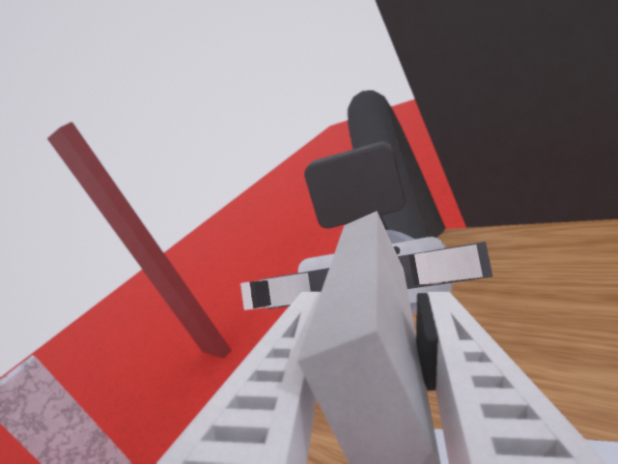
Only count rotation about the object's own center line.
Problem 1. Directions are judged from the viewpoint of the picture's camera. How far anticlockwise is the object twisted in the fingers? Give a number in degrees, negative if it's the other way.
23
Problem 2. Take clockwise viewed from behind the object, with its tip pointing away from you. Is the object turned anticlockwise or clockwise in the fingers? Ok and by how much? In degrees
Anticlockwise, 23°
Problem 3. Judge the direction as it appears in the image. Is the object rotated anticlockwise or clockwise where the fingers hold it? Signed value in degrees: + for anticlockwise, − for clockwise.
23
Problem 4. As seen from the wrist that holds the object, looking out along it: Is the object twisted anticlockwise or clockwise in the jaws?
Anticlockwise
